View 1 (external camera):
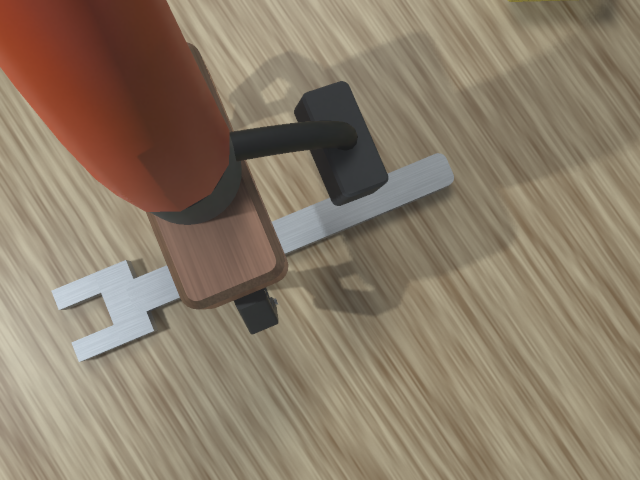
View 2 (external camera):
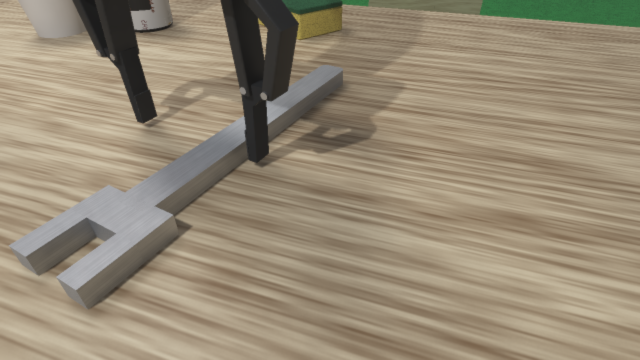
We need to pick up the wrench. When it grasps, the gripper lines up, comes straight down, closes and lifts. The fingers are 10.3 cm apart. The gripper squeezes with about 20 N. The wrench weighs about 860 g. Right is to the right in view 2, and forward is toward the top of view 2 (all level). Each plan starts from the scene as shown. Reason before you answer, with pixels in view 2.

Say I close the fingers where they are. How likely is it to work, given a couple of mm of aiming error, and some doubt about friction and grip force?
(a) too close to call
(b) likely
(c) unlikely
Open fingertips: (150, 120) and (254, 155)
Their height above the table: 0.6 cm
Way in: clear.
The fingers overlap it by 0.8 cm from their tips.
Width at the pads: 2.3 cm
Once gripped, the pads press on it head-on.
Weight: about 860 g
Center of mass: (230, 147), 0.2 cm horizontally from the middle of where it's gripped
The pads can hold that.
Answer: b

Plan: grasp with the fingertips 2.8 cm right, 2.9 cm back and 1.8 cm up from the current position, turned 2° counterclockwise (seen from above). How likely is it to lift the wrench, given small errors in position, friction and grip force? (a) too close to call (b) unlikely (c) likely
Open fingertips: (168, 117) and (293, 155)
Their height above the table: 2.4 cm
Way in: clear.
Between the pads: nothing. They close 0.9 cm short of it.
Answer: b

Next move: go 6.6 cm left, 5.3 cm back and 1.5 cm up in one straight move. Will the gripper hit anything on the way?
Path of the gripper's tip: (198, 136) to (64, 159)
Height above the table: 0.6 cm to 2.1 cm
After 2.4 cm, a finger hits the wrench at (216, 167).
Answer: Yes.
